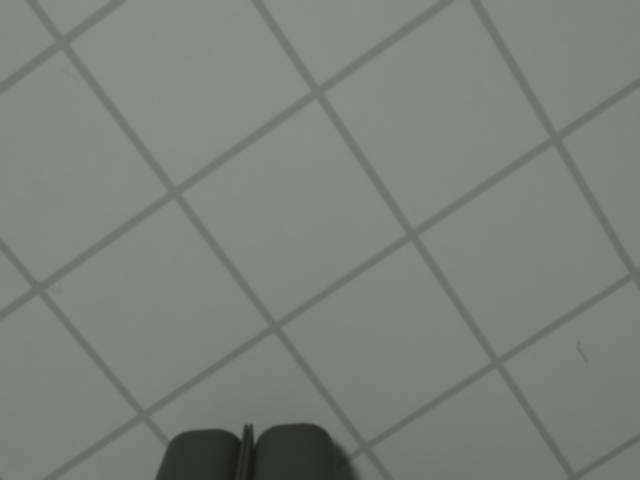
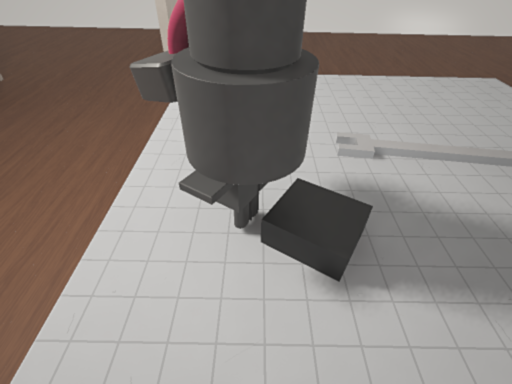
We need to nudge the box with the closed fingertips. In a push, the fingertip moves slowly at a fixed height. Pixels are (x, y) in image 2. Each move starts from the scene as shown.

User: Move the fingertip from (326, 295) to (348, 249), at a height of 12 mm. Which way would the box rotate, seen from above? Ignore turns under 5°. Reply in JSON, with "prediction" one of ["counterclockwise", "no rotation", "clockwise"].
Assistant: {"prediction": "counterclockwise"}

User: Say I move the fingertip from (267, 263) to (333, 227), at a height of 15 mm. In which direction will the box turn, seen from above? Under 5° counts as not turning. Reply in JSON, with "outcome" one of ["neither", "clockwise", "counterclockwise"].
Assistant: {"outcome": "counterclockwise"}

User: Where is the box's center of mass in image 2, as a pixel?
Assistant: (316, 224)

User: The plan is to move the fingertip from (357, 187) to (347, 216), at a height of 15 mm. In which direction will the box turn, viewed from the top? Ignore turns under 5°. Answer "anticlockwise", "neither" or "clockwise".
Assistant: clockwise

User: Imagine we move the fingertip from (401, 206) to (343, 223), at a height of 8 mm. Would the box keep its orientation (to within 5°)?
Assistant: No

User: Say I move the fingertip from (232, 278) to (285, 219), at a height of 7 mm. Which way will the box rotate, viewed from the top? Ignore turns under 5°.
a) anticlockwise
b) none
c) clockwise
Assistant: c
